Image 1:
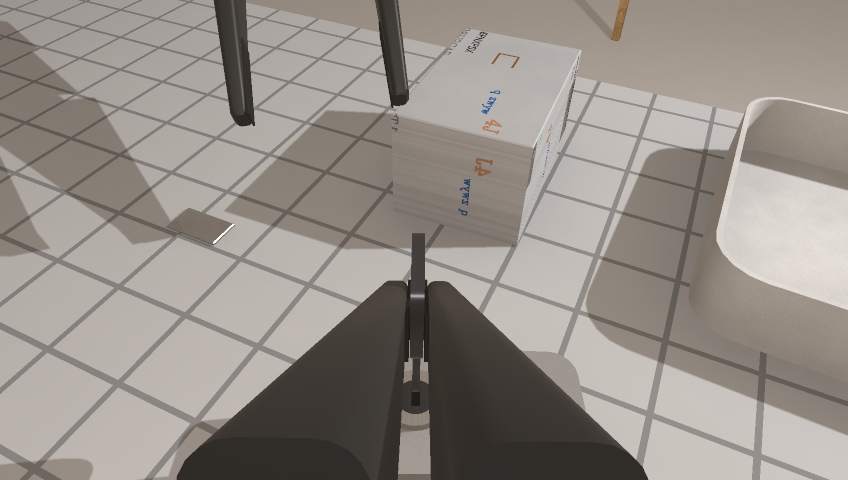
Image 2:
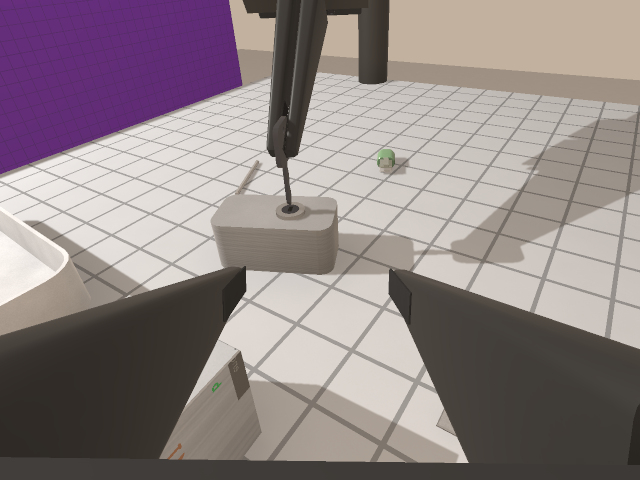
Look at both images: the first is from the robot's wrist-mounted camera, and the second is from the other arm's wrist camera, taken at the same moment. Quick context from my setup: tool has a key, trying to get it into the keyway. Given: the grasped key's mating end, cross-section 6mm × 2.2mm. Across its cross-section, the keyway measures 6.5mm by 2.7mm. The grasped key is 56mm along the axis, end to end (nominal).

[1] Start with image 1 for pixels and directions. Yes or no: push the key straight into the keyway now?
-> Yes. It's lined up and straight, so push it straight in.
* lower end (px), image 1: x=415, y=389
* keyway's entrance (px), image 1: x=415, y=396
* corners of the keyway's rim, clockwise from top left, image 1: x=411, y=387, x=420, y=387, x=419, y=406, x=410, y=405
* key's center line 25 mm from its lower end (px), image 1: x=416, y=338
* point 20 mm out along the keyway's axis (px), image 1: x=416, y=358
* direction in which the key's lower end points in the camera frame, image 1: [-0.02, 0.73, 0.68]
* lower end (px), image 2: x=289, y=203
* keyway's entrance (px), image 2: x=290, y=209
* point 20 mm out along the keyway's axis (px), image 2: x=287, y=182
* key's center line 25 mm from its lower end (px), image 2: x=285, y=169
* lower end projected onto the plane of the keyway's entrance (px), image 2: x=290, y=209
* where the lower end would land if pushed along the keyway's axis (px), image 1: x=415, y=396
